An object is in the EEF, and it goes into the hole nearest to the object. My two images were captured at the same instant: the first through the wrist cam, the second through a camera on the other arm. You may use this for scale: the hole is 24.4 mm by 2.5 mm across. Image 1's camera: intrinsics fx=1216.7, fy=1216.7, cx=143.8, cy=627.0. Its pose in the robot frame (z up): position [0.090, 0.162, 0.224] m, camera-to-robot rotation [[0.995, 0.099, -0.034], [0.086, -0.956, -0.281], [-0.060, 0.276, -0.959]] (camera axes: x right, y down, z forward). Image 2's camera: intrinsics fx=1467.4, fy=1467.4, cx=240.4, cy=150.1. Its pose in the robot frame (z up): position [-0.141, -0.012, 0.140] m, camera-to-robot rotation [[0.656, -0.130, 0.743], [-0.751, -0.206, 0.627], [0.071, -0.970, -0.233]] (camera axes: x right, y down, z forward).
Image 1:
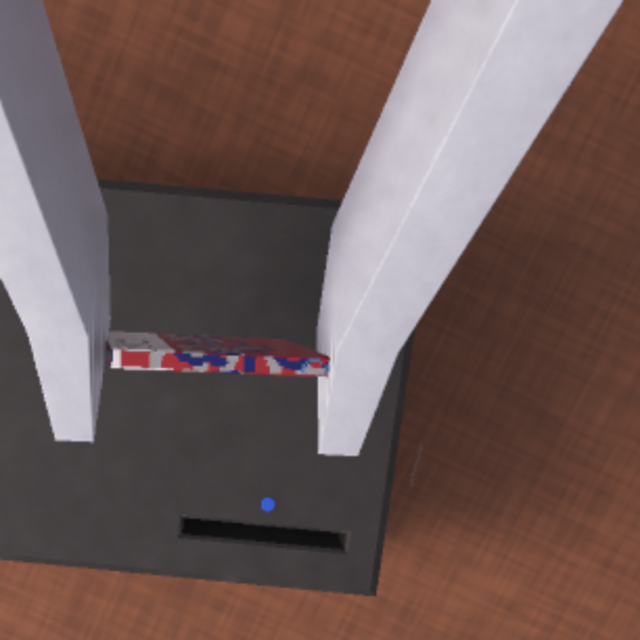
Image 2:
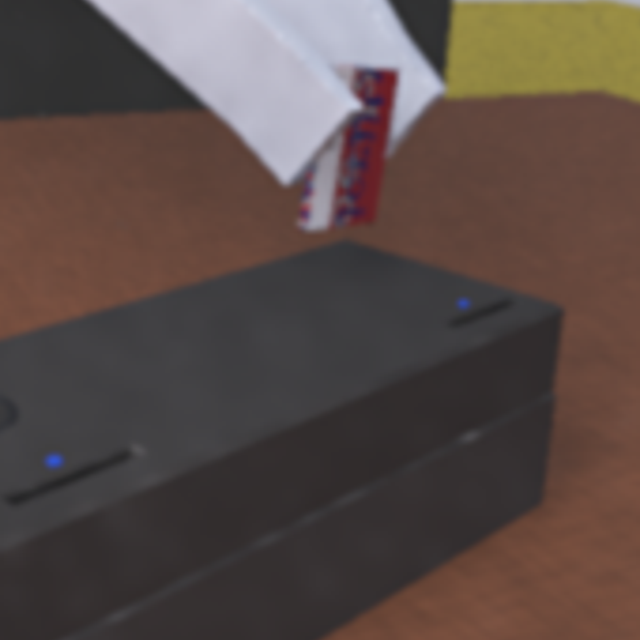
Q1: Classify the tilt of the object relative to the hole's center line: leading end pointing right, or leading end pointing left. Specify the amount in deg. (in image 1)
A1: Left, 7°

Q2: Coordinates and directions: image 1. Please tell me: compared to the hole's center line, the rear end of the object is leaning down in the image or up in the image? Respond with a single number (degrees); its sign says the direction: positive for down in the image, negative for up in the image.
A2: 1

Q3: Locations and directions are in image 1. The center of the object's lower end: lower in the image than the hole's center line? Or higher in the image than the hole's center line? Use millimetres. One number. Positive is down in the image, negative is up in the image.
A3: -28.5

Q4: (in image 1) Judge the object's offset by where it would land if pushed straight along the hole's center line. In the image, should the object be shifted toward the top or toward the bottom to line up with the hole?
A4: Toward the bottom

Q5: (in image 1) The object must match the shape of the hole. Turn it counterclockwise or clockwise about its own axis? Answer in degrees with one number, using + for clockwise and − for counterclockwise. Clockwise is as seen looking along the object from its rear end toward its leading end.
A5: 2

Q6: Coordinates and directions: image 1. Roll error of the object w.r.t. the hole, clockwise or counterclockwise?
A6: Counterclockwise

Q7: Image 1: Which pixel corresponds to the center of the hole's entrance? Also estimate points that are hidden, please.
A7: (264, 534)

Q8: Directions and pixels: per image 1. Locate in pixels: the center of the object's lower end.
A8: (193, 343)

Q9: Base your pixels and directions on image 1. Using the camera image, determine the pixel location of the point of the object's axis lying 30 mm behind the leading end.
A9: (219, 361)

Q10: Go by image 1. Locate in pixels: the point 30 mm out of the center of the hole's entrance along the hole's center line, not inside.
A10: (272, 583)

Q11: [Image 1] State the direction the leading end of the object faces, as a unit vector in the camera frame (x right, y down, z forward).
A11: [-0.06, -0.29, 0.96]

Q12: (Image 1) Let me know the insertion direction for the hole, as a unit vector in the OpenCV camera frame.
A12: [0.06, -0.28, 0.96]

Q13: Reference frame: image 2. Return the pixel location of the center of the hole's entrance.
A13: (483, 311)

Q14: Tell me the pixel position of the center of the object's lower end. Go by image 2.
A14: (338, 225)

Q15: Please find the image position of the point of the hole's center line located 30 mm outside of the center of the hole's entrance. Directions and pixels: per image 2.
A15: (500, 163)

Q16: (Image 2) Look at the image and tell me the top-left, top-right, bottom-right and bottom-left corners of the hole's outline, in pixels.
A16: (443, 323), (510, 297), (521, 300), (454, 327)

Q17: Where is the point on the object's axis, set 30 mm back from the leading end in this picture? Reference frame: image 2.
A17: (362, 77)

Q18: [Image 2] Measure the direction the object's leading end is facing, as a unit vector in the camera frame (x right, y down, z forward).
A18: [-0.15, 0.98, 0.15]

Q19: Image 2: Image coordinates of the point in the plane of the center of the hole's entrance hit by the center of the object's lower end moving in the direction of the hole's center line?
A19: (332, 287)

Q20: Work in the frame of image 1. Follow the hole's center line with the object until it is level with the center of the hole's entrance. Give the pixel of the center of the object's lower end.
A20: (195, 338)
